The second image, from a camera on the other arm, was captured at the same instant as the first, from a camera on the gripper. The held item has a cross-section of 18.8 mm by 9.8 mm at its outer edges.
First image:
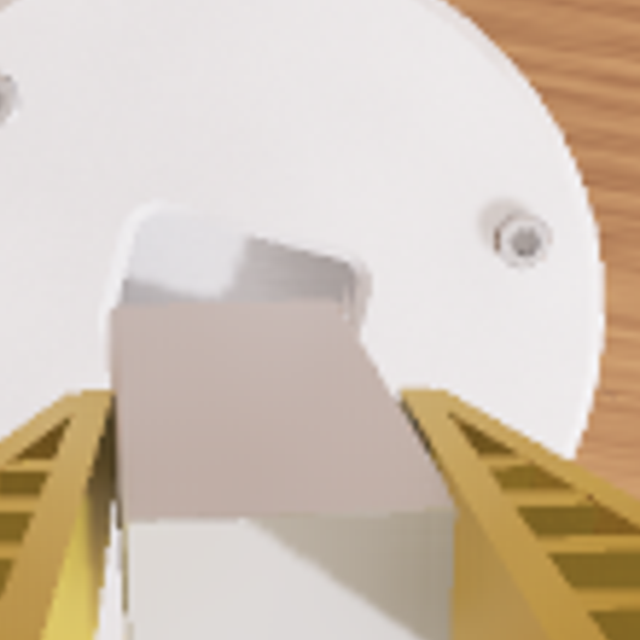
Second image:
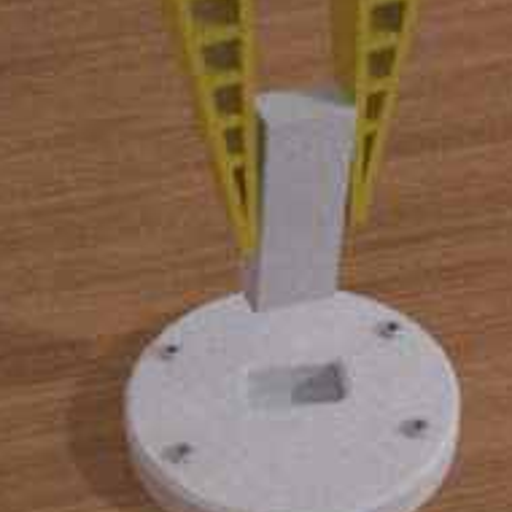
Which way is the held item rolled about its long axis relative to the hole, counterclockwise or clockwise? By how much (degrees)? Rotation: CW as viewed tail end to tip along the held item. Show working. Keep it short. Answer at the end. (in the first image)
Across its tip, its midline runs from (108, 364) to (339, 357)
Matched to the hole, that would run from (112, 334) to (335, 386)
So it's rolled about 15° counterclockwise
So: counterclockwise, 15°
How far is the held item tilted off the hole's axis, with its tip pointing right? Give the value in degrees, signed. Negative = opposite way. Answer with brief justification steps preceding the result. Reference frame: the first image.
Tip at (224, 361)
30 mm back along its center line: (263, 491)
If it were straight, that would be at (226, 476)
The difference has a component of 37.6 px right
At about 15.61 px/mm, that's 37.6 / 15.61 = 2.4 mm
Its tail end leans asin(2.4 / 30) = 5° that way, so its tip points left
So: -5
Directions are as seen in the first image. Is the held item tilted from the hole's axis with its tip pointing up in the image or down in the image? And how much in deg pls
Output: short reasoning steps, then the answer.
Tip at (224, 361)
30 mm back along its center line: (263, 491)
If it were straight, that would be at (226, 476)
The difference has a component of 15.3 px down in the image
At about 14.81 px/mm, that's 15.3 / 14.81 = 1.0 mm
Its tail end leans asin(1.0 / 30) = 2° that way, so its tip points up in the image
So: up, 2°
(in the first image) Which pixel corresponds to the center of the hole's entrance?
(235, 303)
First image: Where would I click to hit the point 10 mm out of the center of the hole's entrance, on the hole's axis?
(236, 327)
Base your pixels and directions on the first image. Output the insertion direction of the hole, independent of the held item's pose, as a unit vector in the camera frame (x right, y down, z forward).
[-0.04, -0.27, 0.96]
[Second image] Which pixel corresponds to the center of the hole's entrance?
(294, 381)
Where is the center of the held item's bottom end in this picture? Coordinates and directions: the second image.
(286, 291)
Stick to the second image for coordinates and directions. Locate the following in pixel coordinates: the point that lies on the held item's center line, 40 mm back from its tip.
(300, 132)
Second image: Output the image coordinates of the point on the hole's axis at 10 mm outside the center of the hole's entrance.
(294, 349)
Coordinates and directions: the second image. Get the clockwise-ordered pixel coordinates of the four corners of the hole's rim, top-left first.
(244, 367), (337, 357), (346, 396), (250, 406)
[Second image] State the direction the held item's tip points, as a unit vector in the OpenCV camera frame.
[-0.06, 0.66, 0.75]
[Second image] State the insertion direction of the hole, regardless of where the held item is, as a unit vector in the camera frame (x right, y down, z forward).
[0.03, 0.66, 0.75]
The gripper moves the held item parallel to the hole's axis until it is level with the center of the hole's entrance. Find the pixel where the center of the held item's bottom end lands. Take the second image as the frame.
(288, 380)
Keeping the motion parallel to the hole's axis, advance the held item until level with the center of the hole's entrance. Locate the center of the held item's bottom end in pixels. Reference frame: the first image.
(224, 293)
